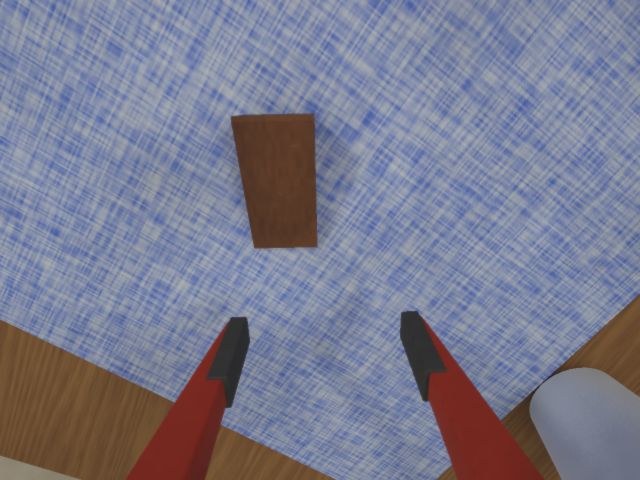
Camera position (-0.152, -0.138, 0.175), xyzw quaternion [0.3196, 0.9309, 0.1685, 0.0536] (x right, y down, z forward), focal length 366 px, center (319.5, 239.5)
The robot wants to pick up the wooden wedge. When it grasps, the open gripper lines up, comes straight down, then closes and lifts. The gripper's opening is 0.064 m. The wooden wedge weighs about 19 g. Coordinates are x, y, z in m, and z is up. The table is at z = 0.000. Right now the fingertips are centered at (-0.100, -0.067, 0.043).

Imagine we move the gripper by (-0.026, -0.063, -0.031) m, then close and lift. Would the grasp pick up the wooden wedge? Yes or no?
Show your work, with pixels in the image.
Open fingertips: (211, 162) and (356, 156)
Their height above the table: 0.011 m
Way in: clear.
The fingers overlap it by 0.011 m from their tips.
Width at the pads: 0.031 m
Once gripped, the pads press on it head-on.
Weight: about 19 g
Center of mass: (280, 169), 0.005 m horizontally from the middle of where it's gripped
The pads can hold that.
Answer: Yes

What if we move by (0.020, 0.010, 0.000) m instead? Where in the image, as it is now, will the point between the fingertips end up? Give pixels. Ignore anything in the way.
(301, 366)
